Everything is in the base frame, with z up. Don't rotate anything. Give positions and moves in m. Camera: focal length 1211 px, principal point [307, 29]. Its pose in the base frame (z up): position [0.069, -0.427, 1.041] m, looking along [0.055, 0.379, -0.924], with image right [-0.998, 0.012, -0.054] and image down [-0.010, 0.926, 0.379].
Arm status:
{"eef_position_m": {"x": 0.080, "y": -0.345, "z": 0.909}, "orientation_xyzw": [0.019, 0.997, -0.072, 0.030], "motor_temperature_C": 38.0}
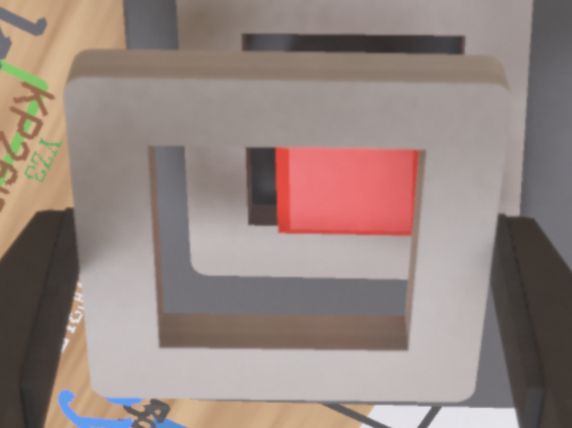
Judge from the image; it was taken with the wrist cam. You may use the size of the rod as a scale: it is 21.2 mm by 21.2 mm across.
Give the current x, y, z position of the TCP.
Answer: {"x": 0.080, "y": -0.345, "z": 0.909}
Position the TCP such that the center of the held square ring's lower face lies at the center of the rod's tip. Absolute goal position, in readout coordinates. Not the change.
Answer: {"x": 0.072, "y": -0.343, "z": 0.894}
